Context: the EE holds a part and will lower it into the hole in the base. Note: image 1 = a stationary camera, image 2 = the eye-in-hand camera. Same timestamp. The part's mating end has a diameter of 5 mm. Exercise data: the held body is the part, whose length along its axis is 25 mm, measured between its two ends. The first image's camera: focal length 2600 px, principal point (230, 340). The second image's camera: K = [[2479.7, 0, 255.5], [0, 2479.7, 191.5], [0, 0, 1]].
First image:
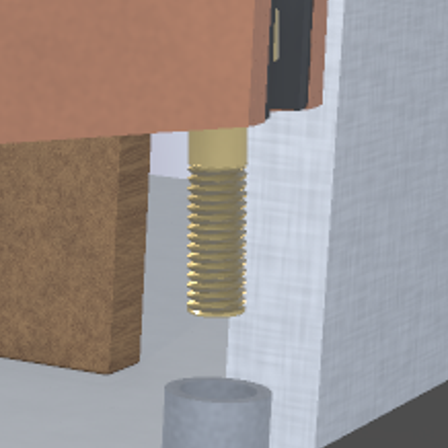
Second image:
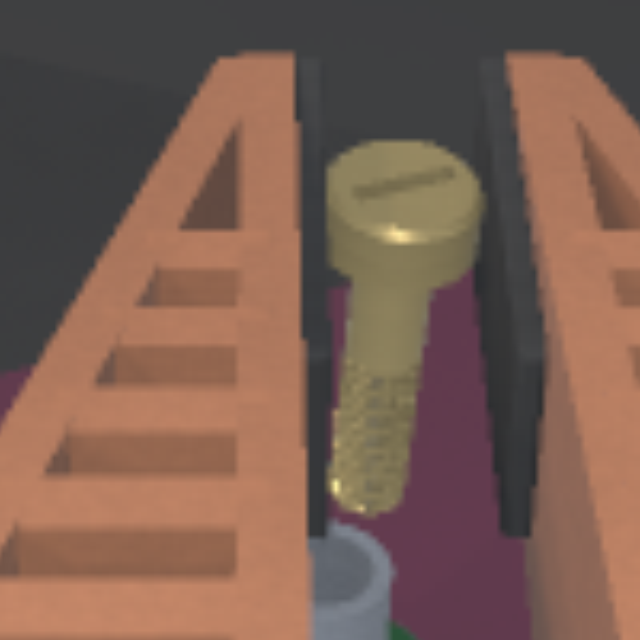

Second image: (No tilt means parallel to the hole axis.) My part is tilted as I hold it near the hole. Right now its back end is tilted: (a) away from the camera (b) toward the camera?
b
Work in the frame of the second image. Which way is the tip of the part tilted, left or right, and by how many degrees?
Left, 2 degrees
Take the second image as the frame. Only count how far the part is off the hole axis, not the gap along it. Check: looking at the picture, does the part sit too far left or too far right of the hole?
Too far right
